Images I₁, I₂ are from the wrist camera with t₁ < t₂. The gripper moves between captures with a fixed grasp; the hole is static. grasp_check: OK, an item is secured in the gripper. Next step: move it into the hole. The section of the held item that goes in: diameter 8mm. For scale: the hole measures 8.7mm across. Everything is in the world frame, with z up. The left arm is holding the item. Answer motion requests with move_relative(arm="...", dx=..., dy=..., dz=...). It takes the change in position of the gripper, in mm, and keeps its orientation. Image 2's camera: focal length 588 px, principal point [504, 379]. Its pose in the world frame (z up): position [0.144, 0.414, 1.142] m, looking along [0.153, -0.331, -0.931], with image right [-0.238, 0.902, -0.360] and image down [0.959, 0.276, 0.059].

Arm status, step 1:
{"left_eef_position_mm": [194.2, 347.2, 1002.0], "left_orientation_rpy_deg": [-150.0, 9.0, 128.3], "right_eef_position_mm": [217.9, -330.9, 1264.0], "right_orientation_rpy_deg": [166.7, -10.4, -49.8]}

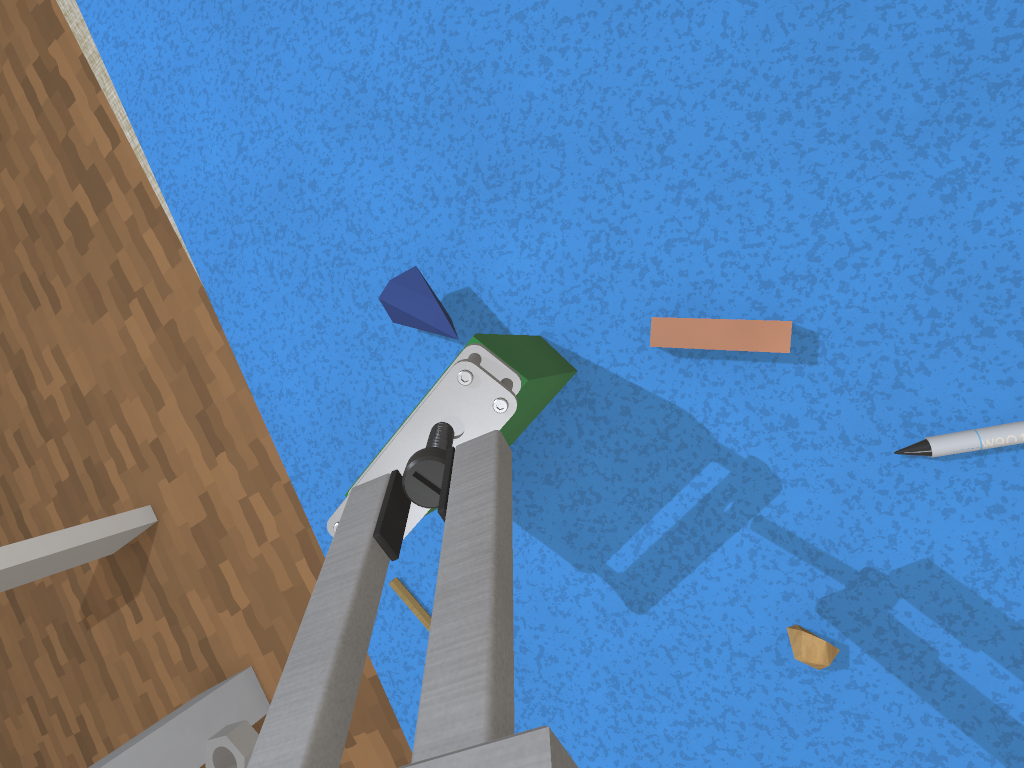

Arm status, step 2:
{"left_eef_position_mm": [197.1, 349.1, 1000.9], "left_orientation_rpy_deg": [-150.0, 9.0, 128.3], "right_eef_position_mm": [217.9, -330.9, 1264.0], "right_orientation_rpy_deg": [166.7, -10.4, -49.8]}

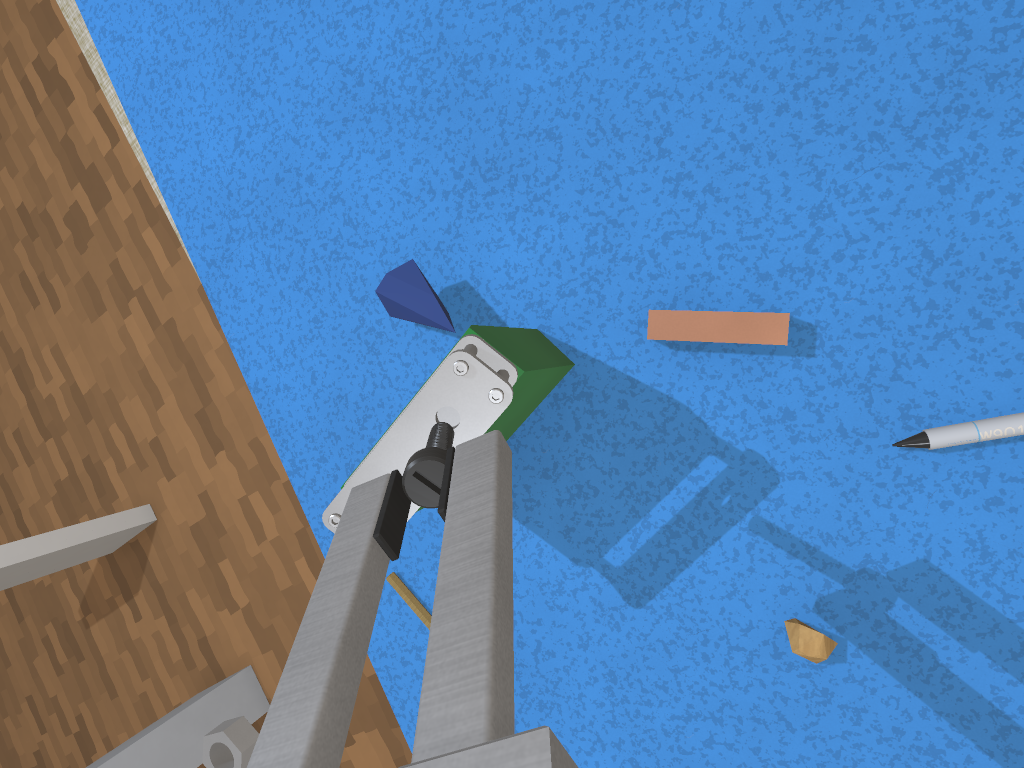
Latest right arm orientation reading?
[166.7, -10.4, -49.8]
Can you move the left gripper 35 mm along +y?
move_relative(arm="left", dx=0.0, dy=35.0, dz=0.0)
